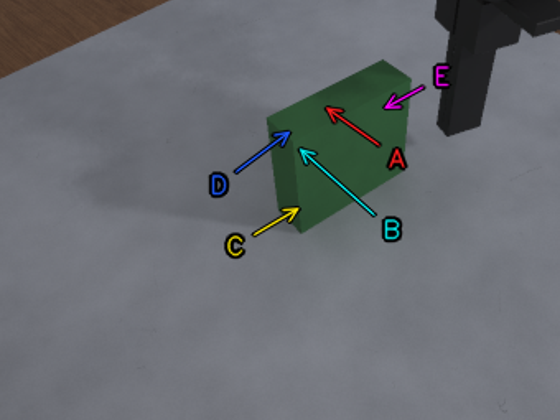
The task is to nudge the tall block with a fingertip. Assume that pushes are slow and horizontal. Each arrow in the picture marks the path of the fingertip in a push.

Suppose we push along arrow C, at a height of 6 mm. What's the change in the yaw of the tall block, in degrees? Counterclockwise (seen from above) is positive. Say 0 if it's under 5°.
0
